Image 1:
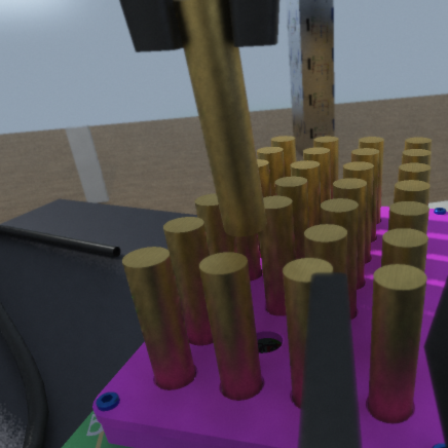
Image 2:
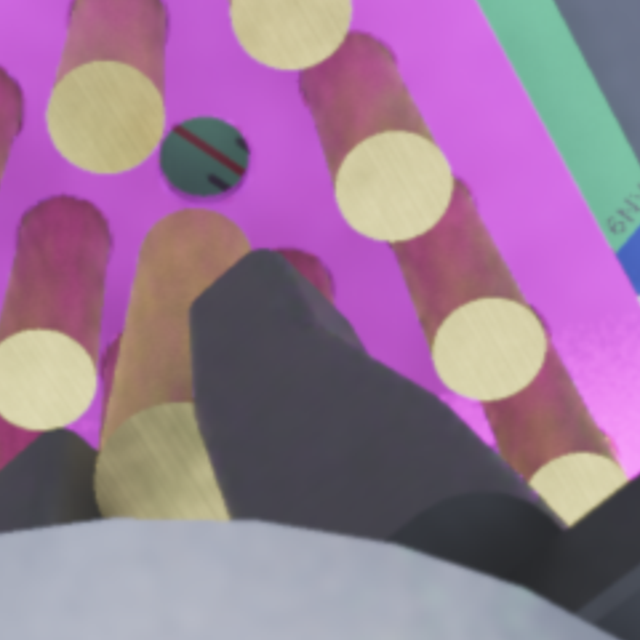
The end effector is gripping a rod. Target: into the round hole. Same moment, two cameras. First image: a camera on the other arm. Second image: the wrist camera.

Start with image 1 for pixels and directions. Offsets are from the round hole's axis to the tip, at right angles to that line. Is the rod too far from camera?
No
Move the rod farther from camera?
Yes
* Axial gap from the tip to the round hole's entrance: 45.6 mm
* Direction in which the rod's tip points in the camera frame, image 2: [0.04, -0.22, 0.97]
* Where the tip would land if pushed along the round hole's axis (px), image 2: (190, 135)
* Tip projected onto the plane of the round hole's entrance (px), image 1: (260, 348)
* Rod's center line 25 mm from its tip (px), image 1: (229, 141)
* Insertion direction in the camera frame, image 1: [0.04, 0.85, 0.52]
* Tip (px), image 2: (195, 263)
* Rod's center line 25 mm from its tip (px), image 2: (190, 339)
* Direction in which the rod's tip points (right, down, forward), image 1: [0.09, 0.79, 0.61]
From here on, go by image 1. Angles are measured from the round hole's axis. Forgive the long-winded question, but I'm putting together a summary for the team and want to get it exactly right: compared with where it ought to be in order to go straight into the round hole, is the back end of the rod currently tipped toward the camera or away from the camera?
Toward
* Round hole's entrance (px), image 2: (204, 162)
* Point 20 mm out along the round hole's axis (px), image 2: (208, 213)
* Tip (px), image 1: (245, 225)
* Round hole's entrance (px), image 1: (264, 340)
